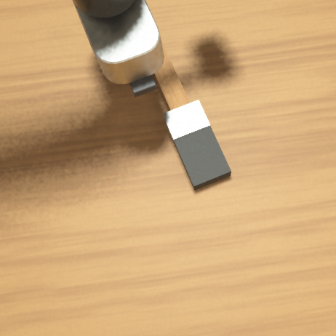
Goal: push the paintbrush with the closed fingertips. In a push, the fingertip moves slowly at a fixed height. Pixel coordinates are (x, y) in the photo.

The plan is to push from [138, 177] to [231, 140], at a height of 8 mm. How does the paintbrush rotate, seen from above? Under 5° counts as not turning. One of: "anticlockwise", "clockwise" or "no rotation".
anticlockwise
